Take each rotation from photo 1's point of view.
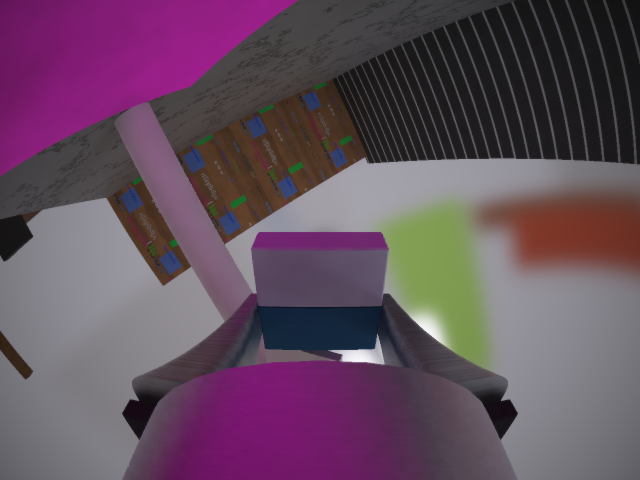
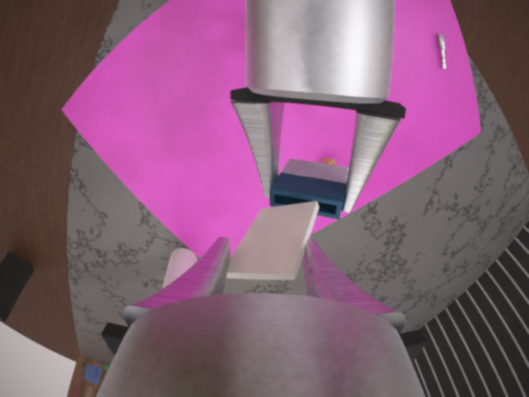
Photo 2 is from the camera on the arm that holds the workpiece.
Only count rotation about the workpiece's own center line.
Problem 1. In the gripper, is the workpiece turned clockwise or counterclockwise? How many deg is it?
Clockwise, 23°
